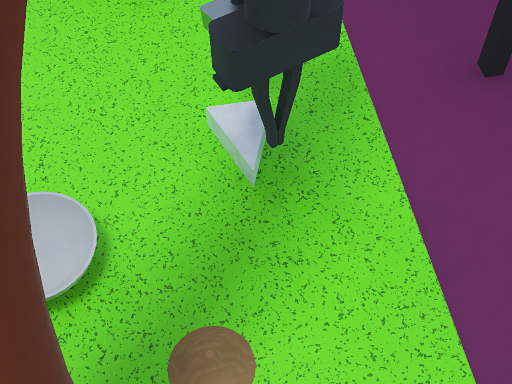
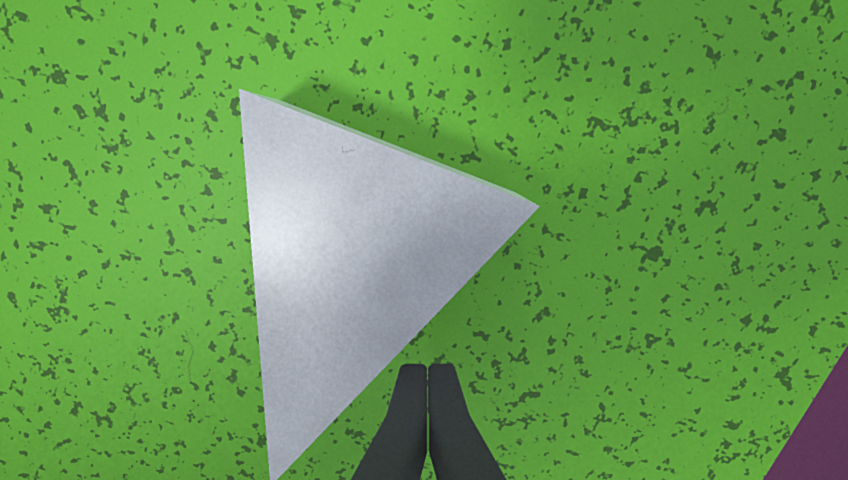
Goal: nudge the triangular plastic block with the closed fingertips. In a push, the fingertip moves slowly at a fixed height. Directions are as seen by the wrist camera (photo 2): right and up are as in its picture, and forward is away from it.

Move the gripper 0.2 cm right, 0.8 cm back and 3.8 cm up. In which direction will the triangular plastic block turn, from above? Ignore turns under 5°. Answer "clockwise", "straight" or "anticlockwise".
anticlockwise

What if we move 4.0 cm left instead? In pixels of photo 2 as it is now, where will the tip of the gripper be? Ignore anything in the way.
(283, 384)

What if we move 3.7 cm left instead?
(294, 384)

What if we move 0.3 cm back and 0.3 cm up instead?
(427, 375)
